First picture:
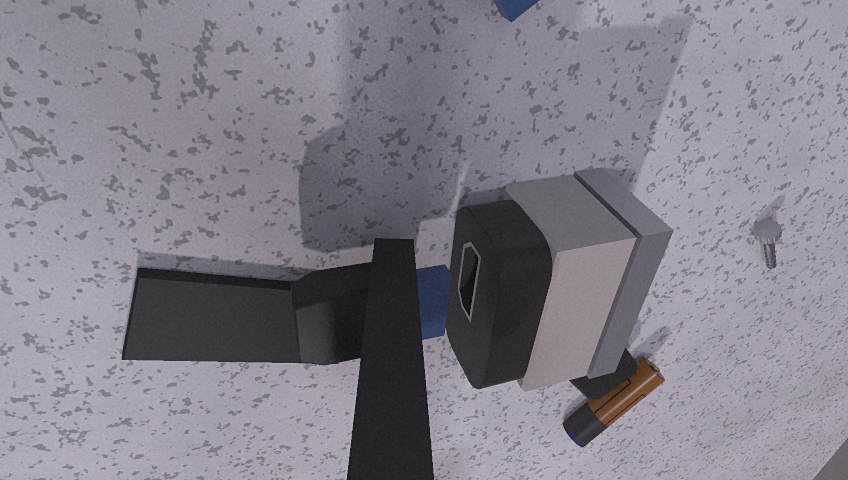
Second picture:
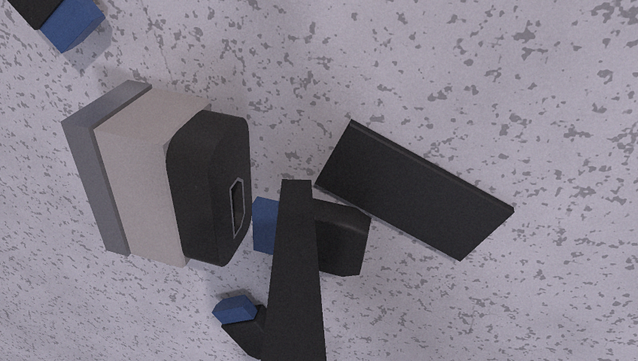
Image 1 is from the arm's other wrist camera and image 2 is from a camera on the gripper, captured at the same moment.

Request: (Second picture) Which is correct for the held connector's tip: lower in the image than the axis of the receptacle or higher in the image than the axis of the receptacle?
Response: lower
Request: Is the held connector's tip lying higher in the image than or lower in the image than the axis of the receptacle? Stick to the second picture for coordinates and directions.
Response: lower
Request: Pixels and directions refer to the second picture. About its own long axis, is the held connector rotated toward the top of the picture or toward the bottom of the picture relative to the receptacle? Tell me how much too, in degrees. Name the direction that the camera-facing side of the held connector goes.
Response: 0°
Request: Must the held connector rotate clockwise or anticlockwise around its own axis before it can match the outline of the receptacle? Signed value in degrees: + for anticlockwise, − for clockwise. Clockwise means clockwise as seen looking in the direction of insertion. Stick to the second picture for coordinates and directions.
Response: 0
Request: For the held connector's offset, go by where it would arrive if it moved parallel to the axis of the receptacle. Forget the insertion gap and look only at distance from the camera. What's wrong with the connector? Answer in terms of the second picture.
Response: Too close to the camera.
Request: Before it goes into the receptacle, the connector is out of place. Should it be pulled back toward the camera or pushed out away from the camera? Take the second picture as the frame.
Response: Pushed out
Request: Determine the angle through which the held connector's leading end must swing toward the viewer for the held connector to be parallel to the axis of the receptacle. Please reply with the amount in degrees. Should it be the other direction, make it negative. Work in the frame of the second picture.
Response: -1
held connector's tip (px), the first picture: (443, 296)
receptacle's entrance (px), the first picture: (467, 278)
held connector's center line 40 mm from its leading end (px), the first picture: (300, 322)
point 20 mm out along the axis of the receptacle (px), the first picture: (403, 291)
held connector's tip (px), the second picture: (256, 220)
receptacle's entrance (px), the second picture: (238, 205)
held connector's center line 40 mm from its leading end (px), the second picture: (362, 246)
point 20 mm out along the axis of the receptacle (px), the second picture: (287, 217)
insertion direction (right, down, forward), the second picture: [-0.96, -0.21, 0.18]
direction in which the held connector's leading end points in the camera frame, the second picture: [-0.96, -0.21, 0.16]
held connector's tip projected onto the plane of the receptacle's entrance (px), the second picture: (231, 214)
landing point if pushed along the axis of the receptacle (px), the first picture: (475, 290)
